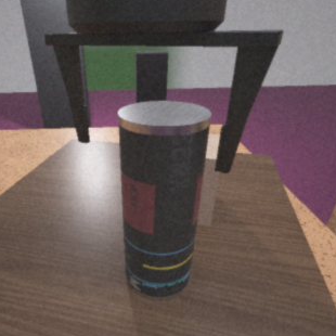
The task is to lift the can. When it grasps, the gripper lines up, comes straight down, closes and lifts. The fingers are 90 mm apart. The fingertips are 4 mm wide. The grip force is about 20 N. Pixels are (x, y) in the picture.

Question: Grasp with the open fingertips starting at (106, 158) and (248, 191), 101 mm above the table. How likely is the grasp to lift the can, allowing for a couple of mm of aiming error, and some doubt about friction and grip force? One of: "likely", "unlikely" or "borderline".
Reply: borderline
